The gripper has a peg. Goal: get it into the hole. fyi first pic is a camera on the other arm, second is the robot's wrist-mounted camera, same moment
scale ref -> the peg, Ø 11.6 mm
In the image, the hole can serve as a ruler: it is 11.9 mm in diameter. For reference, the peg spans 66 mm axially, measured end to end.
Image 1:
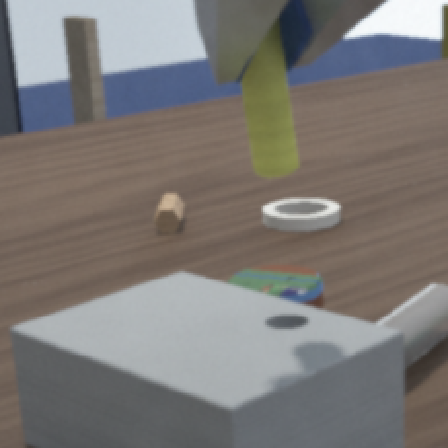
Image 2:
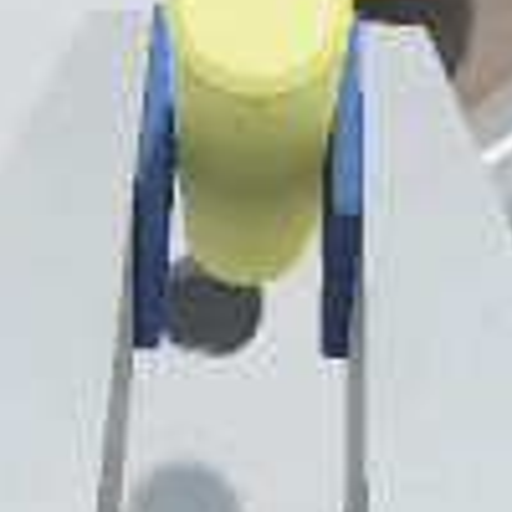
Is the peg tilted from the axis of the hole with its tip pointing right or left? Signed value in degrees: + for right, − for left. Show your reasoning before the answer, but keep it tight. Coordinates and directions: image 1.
Tip at (277, 172)
30 mm back along its center line: (259, 53)
If it were straight, that would be at (271, 51)
The difference has a component of 12.1 px left
At about 4.07 px/mm, that's 12.1 / 4.07 = 3.0 mm
Its back end leans asin(3.0 / 30) = 6° that way, so its tip points right
Answer: 6
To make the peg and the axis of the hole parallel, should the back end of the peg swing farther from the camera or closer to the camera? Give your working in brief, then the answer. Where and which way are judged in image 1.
If it were straight, the peg would be seen about 77° from end-on
It's seen about 75° from end-on
Its back end leans 77 - 75 = 2° closer to the camera, so its tip points farther from the camera
Answer: farther
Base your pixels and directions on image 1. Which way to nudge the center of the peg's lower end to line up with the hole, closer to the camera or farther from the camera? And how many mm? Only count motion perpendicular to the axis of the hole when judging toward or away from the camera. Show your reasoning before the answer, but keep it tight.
Tip at (277, 172), hole at (286, 321)
Gap along the axis ≈ 40.8 mm
Pushed straight in, it lands at (284, 321)
Its miss has a component of 0.0 px closer to the camera
Scale that way ≈ 1.27 px/mm
Offset = 0.0 / 1.27 = 0.0 mm
Answer: 0.0 mm
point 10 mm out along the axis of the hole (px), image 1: (285, 286)
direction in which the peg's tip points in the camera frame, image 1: [0.12, 0.89, 0.43]
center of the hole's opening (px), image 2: (209, 303)
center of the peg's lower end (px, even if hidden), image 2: (247, 223)
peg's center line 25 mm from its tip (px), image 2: (250, 157)
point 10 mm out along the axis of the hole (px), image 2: (218, 287)
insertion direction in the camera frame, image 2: [-0.16, 0.28, 0.95]
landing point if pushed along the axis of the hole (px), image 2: (203, 300)
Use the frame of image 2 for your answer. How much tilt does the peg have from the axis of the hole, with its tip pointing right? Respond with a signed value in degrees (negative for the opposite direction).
6
